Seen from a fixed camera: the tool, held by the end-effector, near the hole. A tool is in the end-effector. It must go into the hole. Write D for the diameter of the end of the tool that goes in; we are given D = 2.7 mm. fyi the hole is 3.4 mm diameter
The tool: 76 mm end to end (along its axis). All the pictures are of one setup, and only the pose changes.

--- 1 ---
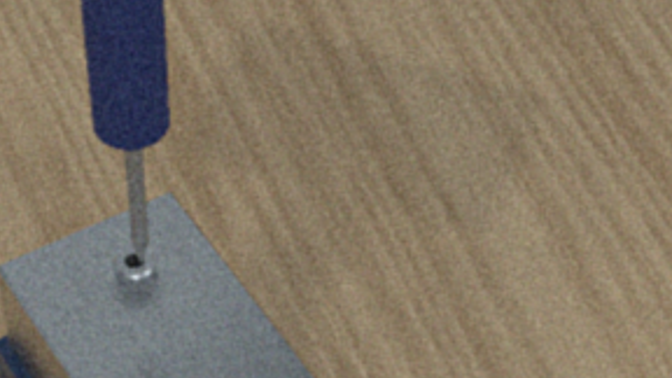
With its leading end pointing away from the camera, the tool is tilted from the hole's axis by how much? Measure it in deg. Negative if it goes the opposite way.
0

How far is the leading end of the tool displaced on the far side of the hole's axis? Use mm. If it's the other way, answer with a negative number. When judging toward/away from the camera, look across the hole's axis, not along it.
-8.3
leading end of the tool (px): (141, 260)
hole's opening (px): (134, 260)

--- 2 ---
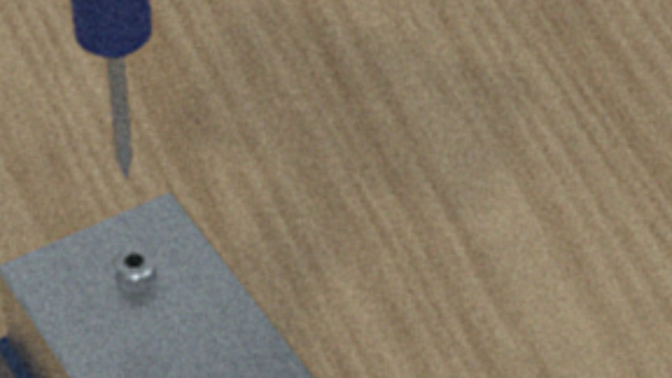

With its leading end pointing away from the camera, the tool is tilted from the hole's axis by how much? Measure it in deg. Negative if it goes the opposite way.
0

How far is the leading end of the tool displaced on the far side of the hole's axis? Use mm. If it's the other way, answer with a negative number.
1.3
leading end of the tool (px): (125, 177)
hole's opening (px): (134, 260)
